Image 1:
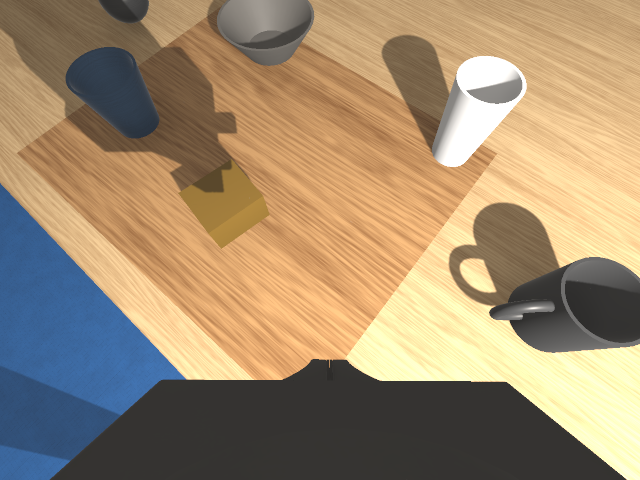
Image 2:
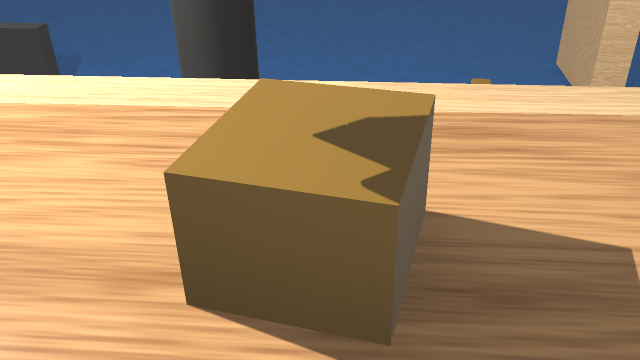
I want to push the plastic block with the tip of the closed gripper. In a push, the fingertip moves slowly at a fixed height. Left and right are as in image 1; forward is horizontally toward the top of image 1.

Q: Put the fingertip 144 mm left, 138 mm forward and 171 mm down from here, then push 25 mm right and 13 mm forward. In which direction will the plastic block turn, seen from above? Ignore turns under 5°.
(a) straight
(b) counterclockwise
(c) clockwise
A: b
